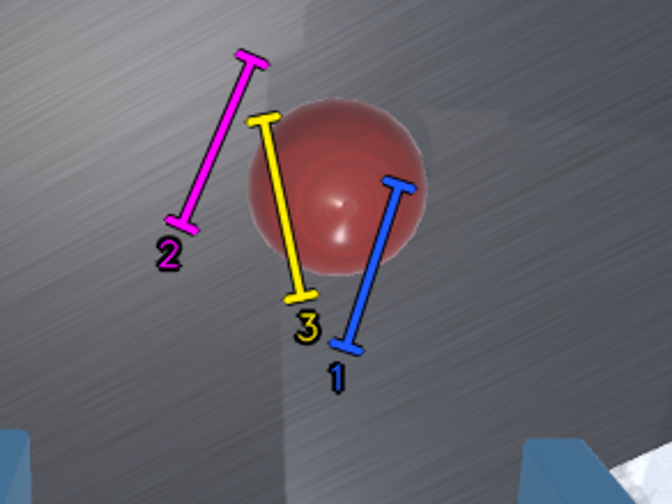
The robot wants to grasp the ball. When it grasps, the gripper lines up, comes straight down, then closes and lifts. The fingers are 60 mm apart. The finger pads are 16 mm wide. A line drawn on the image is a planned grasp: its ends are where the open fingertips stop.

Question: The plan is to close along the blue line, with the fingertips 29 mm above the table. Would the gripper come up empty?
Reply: Yes
